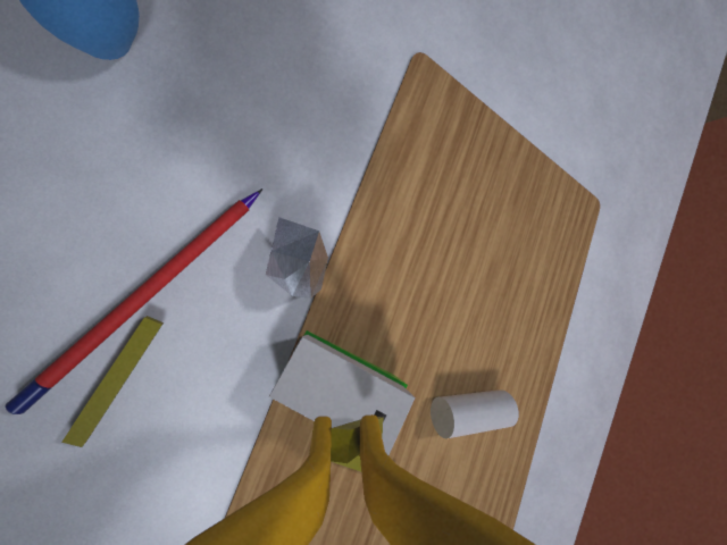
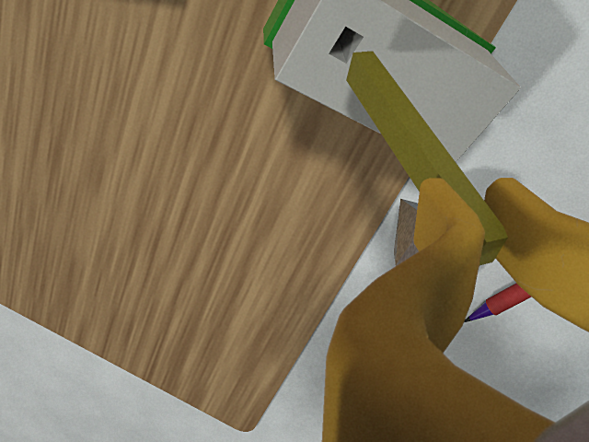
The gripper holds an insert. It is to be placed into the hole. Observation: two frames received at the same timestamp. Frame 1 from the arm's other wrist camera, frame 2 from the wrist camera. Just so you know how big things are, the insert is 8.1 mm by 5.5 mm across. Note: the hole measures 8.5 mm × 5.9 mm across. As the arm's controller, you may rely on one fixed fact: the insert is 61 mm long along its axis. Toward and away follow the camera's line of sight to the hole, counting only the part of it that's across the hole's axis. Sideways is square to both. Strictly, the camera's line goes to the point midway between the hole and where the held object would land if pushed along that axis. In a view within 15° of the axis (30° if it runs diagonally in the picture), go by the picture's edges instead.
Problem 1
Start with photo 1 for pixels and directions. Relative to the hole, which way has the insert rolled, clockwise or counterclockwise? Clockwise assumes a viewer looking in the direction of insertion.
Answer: counterclockwise
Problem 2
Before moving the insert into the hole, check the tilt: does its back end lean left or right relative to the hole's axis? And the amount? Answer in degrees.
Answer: left, 10.6°
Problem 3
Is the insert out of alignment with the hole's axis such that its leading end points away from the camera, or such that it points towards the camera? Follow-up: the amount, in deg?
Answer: away, 17.8°
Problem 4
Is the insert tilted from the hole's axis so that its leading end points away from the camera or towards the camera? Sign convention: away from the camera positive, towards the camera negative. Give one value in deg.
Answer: +17.8
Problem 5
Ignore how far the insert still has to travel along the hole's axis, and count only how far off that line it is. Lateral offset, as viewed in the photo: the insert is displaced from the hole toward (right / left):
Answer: Left
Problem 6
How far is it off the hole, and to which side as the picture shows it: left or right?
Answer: 1.4 mm to the left
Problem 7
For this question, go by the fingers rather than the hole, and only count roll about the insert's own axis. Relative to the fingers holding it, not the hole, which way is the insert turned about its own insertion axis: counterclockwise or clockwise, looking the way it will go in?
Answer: Clockwise
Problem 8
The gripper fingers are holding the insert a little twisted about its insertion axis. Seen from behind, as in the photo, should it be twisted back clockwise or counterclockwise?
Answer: Counterclockwise
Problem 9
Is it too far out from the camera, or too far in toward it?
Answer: Too far in toward the camera, 1.5 mm.
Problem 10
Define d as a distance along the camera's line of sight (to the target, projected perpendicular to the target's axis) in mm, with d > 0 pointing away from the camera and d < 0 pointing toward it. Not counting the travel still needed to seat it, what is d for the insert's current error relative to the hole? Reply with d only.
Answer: -1.5
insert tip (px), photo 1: [376, 426]
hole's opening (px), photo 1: [377, 420]
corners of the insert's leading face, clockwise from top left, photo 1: [371, 416], [383, 417], [382, 437], [370, 435]
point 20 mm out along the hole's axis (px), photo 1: [383, 434]
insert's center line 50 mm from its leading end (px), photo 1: [349, 440]
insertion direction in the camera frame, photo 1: [-0.09, 0.18, 0.98]
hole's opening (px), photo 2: [346, 45]
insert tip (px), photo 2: [359, 65]
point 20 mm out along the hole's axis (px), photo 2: [357, 76]
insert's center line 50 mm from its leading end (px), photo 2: [459, 210]
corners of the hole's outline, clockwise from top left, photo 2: [345, 26], [363, 36], [346, 63], [328, 53]
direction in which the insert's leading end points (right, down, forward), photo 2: [-0.33, -0.75, 0.57]
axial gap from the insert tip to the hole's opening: 11.8 mm
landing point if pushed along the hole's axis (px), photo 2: [352, 48]
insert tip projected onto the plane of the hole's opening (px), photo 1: [373, 418]
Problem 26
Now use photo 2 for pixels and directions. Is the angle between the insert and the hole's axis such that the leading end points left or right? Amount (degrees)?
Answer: left, 9.8°
